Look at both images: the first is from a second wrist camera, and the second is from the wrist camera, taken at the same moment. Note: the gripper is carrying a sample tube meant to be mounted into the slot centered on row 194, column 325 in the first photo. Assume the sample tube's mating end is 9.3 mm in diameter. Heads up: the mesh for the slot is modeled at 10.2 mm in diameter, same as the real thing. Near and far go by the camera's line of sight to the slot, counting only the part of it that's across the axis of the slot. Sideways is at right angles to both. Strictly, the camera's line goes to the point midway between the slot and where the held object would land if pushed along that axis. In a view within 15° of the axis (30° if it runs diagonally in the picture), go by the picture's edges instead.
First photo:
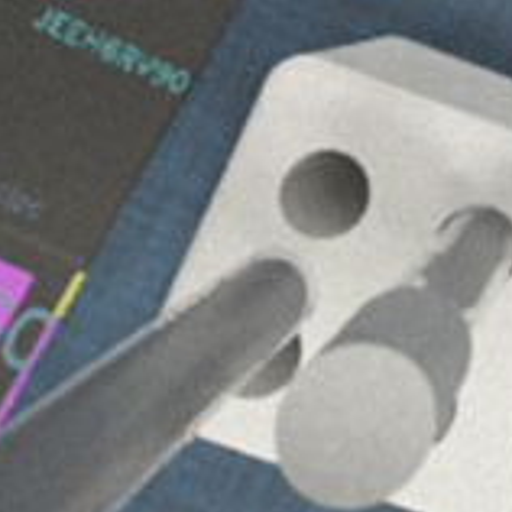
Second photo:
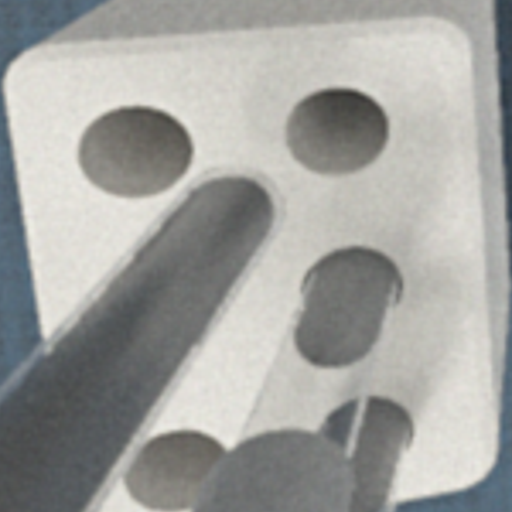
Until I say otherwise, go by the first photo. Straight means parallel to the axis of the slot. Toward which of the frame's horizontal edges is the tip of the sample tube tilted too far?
Toward the top edge
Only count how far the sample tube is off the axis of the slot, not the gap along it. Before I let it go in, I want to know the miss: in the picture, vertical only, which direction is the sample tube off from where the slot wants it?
Down
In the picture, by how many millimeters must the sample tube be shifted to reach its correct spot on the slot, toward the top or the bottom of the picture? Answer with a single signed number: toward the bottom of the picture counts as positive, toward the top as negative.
-7.1 mm
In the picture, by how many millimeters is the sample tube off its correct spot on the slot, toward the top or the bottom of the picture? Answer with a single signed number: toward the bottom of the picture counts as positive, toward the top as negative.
+7.1 mm
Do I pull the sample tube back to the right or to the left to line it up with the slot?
right
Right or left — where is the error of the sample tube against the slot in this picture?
Left
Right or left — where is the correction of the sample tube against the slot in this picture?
Right
